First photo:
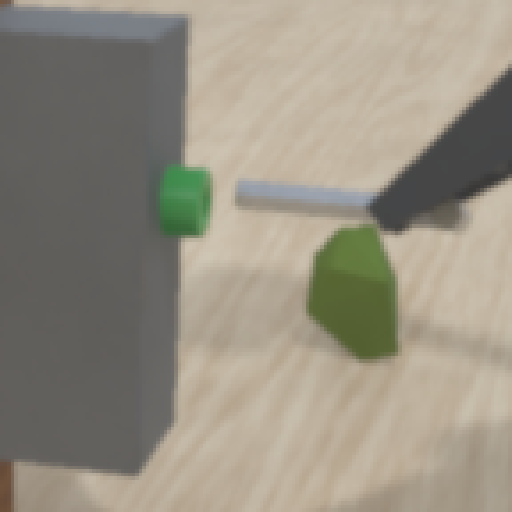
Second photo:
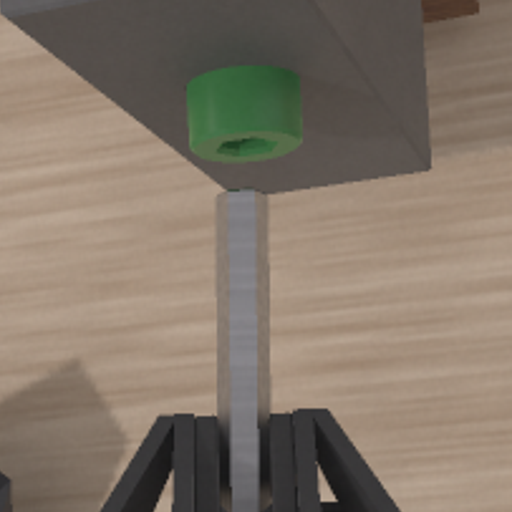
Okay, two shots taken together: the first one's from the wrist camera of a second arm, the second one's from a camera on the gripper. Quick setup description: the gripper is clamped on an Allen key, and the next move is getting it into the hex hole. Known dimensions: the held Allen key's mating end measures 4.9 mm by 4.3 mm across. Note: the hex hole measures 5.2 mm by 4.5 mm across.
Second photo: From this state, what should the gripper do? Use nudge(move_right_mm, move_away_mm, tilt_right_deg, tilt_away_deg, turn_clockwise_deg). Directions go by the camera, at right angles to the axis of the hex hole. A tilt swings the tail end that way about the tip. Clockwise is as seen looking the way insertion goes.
nudge(0.7, 1.8, 3, -1, -16)
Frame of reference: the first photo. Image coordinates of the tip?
(238, 194)
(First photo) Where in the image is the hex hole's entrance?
(206, 203)
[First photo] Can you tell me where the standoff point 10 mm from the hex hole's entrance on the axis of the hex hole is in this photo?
(271, 209)
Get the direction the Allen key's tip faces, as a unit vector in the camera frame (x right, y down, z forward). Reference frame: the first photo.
[-0.95, -0.13, 0.30]
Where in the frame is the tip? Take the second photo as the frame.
(241, 193)
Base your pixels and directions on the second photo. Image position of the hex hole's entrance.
(246, 147)
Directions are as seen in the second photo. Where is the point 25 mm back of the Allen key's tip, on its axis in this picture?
(244, 462)
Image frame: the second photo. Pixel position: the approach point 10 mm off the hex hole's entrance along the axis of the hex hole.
(252, 252)
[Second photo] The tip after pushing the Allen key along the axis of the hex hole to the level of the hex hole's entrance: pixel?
(238, 142)
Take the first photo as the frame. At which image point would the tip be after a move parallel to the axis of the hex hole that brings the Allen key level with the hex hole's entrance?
(206, 191)
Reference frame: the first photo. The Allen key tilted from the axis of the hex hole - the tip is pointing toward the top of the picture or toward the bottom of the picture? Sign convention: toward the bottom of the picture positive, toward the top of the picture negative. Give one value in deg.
-1
